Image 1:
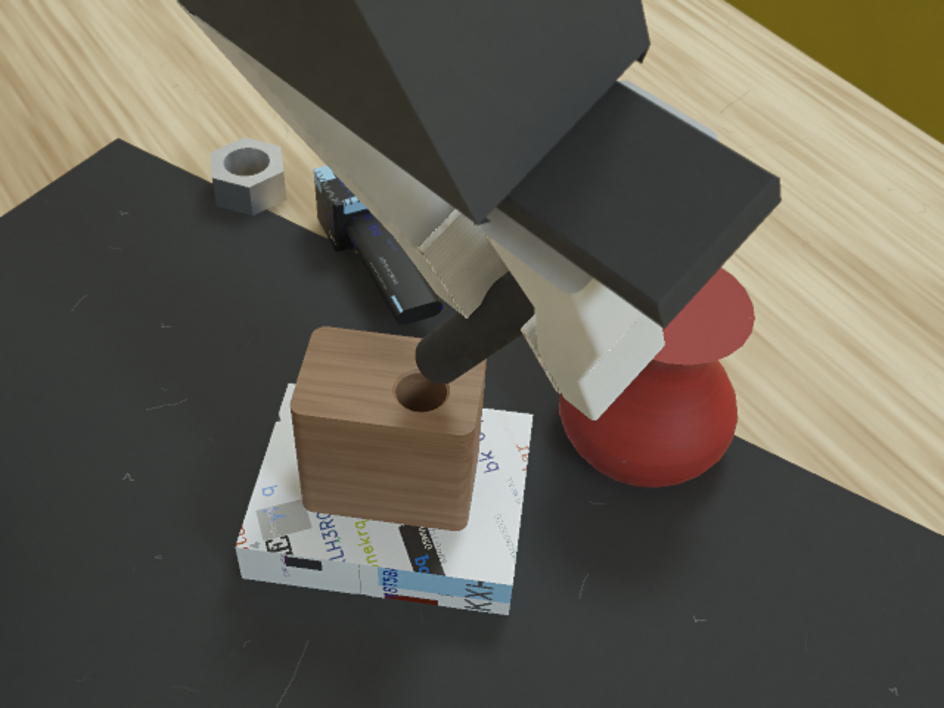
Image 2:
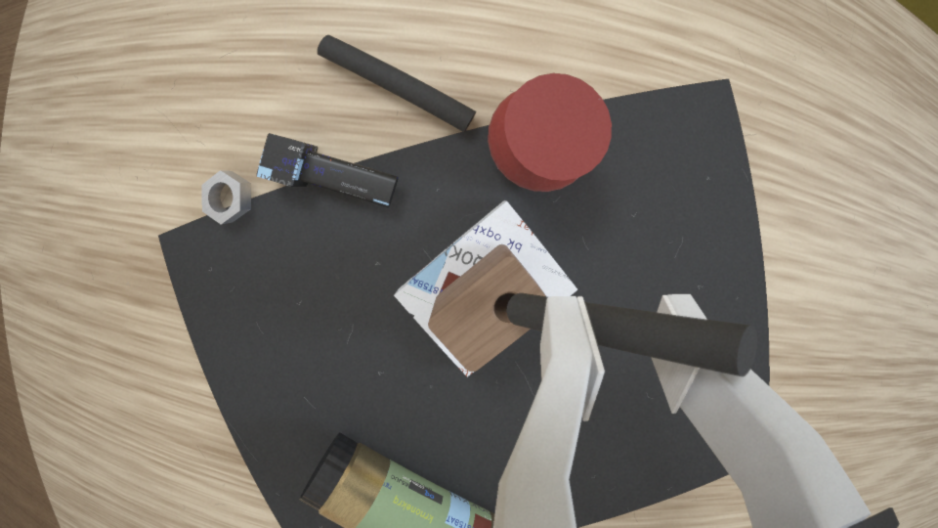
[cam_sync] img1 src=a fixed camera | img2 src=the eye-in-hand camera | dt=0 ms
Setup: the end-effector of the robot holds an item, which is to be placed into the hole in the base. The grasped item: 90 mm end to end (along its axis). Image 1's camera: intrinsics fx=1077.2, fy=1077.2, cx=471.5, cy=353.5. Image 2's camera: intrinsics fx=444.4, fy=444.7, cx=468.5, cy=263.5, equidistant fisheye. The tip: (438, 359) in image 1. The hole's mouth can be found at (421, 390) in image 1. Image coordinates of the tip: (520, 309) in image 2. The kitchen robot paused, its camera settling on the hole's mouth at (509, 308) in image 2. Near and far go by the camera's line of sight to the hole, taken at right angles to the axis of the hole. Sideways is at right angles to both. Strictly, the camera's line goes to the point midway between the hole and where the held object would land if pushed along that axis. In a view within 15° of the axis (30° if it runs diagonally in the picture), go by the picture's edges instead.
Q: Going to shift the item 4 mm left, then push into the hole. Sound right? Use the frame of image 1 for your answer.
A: No. Swing the item's tail end 25.2° left and 20.7° away from the camera, pivoting on its tip. Then make that move, and slide it straight in.
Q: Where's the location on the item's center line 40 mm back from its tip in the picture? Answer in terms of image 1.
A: (522, 297)
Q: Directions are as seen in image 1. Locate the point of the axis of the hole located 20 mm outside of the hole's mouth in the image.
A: (422, 334)
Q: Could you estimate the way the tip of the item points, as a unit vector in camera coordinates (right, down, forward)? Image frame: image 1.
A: [-0.46, 0.32, 0.82]
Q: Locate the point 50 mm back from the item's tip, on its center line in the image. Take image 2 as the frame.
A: (623, 329)
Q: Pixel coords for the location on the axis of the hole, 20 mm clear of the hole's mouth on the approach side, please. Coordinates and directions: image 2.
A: (514, 323)
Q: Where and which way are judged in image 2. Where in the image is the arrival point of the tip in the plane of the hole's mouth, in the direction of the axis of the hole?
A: (516, 301)
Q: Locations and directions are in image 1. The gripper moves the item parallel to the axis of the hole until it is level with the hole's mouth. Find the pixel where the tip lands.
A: (437, 391)
